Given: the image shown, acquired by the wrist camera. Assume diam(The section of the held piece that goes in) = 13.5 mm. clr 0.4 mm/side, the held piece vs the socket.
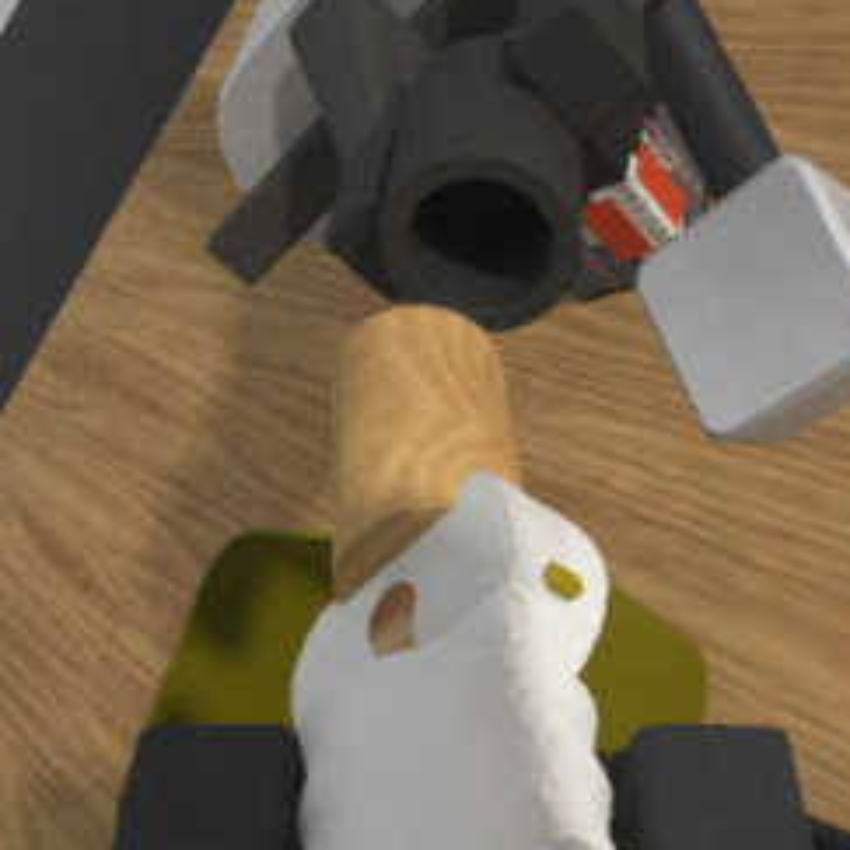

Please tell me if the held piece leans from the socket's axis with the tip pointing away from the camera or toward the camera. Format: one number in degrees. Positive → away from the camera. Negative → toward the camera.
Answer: 2
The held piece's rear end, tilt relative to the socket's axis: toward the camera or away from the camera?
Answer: Toward
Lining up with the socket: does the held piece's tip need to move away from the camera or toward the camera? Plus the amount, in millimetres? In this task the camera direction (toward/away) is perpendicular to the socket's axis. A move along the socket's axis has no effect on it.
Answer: Away, 4.7 mm
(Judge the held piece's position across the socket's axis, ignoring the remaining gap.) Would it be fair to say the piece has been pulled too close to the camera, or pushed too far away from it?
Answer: pulled
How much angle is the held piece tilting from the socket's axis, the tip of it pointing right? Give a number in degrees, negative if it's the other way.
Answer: -9
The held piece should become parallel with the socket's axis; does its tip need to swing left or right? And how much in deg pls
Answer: Right, 9 degrees
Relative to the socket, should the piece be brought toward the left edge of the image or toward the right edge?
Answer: It should be brought toward the right edge.
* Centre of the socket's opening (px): [479, 249]
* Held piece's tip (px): [417, 376]
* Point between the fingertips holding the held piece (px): [465, 777]
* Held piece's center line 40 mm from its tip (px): [455, 820]
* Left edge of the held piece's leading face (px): [336, 371]
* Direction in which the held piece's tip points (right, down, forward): [-0.09, -0.77, 0.63]
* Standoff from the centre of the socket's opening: 26.2 mm
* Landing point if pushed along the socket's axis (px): [445, 198]
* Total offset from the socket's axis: 6.1 mm
